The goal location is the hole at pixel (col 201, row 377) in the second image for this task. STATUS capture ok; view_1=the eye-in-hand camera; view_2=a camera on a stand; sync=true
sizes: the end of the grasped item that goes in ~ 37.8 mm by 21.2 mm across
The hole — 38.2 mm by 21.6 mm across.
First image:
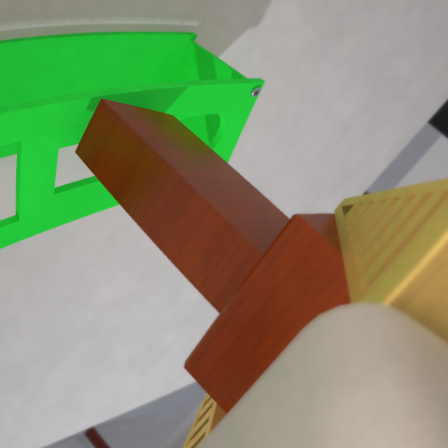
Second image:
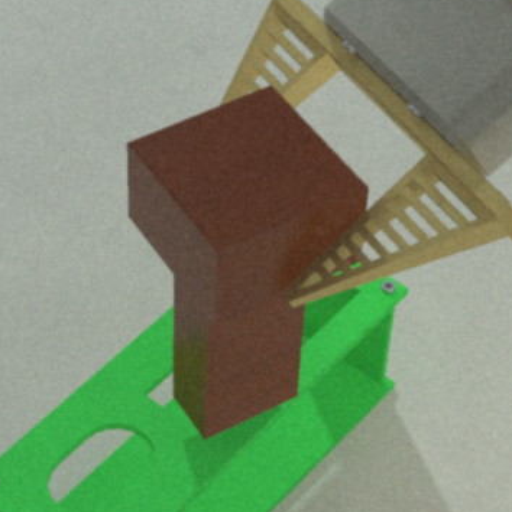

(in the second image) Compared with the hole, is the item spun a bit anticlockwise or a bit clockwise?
clockwise
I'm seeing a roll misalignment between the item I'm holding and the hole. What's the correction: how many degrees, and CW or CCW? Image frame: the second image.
19° CCW
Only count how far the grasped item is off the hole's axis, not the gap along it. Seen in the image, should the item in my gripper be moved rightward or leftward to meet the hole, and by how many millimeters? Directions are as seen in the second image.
Leftward, 12 mm
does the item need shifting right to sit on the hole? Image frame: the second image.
no
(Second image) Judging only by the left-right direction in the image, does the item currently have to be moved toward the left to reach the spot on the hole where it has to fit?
Yes
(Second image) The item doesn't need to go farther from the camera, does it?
Yes, it does.
